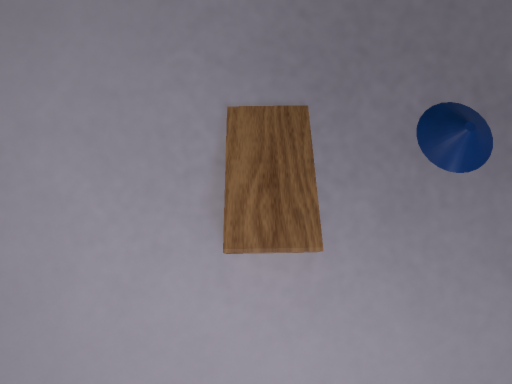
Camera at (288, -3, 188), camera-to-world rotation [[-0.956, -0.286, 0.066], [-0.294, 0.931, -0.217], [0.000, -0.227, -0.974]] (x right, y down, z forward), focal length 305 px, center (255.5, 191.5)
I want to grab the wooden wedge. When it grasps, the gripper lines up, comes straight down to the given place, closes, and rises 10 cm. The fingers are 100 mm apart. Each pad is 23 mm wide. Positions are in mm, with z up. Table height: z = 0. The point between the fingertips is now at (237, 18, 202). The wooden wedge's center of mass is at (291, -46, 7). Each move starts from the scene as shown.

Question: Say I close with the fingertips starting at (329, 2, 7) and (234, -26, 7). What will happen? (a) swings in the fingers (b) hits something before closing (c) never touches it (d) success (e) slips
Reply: d

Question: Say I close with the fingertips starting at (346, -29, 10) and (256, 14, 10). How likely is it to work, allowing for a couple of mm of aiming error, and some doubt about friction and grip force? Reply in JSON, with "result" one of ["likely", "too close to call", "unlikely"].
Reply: {"result": "unlikely"}
